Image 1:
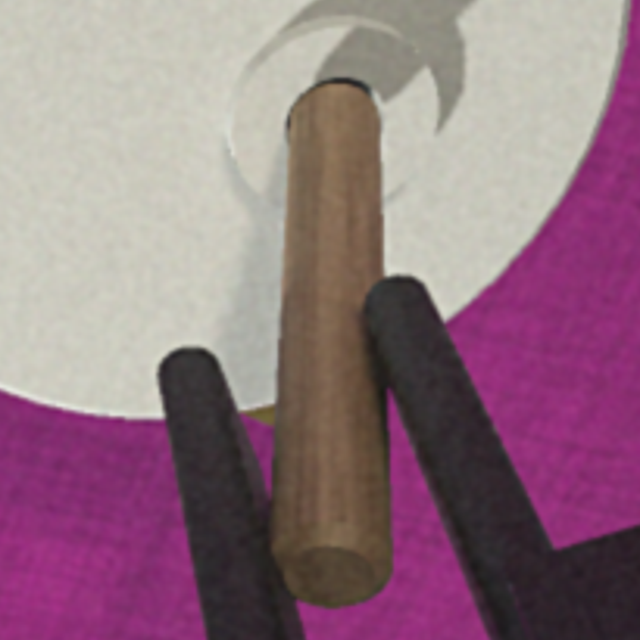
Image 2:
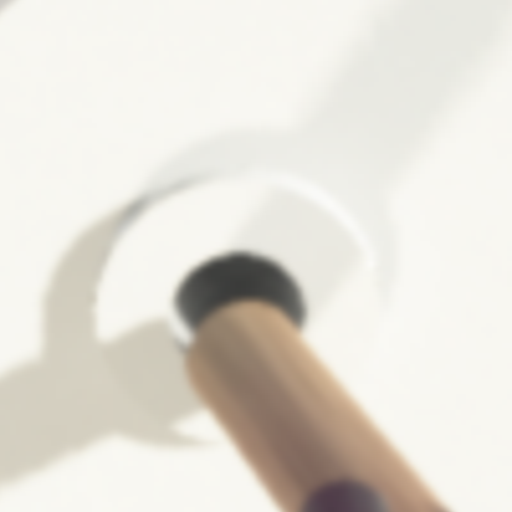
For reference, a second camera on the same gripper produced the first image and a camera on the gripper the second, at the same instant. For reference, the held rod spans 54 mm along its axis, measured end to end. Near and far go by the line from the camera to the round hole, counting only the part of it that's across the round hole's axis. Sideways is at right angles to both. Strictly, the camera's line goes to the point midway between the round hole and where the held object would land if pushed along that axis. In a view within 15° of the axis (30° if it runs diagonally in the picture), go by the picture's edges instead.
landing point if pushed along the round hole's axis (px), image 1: [329, 107]
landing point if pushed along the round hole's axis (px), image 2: [236, 340]
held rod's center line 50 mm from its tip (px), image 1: [330, 534]
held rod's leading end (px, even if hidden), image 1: [334, 115]
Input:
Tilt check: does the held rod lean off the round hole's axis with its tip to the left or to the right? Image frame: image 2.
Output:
left
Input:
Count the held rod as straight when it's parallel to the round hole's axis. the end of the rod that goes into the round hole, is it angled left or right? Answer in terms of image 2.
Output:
left
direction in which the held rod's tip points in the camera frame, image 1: [0.18, -0.61, 0.77]
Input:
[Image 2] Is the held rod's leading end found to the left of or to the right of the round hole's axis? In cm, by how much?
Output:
0.0 cm
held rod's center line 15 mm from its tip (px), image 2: [316, 453]
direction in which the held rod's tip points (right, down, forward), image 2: [-0.21, -0.45, 0.87]
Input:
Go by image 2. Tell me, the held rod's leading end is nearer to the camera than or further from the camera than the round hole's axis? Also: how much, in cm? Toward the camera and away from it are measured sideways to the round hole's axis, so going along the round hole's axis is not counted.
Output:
further, 0.2 cm
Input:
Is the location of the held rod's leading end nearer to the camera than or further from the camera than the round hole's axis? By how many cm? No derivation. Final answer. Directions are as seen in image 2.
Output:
further, 0.2 cm
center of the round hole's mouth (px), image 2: [237, 315]
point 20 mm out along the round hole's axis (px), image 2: [251, 457]
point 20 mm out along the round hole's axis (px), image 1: [402, 236]
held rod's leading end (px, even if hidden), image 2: [237, 351]
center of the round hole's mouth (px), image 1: [335, 124]
